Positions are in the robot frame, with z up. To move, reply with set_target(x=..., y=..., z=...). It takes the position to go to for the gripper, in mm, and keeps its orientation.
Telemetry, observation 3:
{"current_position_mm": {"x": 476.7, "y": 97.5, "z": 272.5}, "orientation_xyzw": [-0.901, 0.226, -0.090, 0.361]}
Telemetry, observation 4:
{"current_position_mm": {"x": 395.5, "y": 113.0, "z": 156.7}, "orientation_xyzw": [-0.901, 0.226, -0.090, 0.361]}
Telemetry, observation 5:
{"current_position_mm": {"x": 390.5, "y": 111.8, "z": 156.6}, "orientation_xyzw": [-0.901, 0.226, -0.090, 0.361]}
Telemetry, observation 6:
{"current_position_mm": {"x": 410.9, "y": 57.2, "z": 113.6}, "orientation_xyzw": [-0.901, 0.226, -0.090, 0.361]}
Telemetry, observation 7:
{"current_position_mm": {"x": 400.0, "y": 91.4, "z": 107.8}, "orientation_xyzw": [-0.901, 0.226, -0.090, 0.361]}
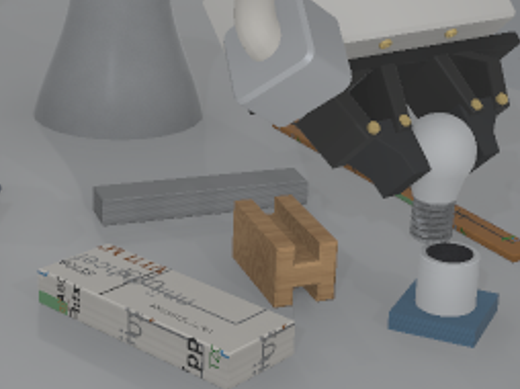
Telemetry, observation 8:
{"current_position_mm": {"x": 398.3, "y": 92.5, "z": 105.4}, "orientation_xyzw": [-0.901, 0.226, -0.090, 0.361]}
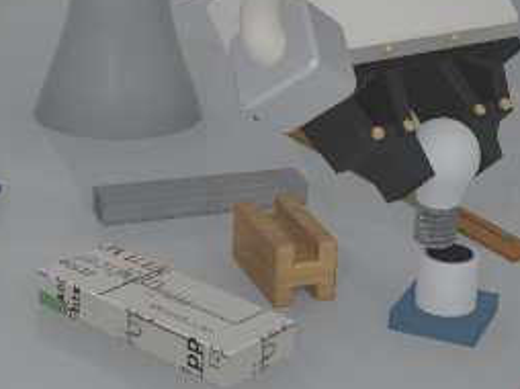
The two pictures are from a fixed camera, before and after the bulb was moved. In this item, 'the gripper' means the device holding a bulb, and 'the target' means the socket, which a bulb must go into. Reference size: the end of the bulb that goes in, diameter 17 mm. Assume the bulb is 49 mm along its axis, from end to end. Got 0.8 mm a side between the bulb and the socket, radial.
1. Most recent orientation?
[-0.901, 0.226, -0.090, 0.361]
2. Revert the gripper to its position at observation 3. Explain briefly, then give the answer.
Now at {"x": 398.3, "y": 92.5, "z": 105.4}
Move by {"x": 78.4, "y": 5.0, "z": 167.1}
x: 398.3 + 78.4 = 476.7
y: 92.5 + 5.0 = 97.5
z: 105.4 + 167.1 = 272.5
So: set_target(x=476.7, y=97.5, z=272.5)
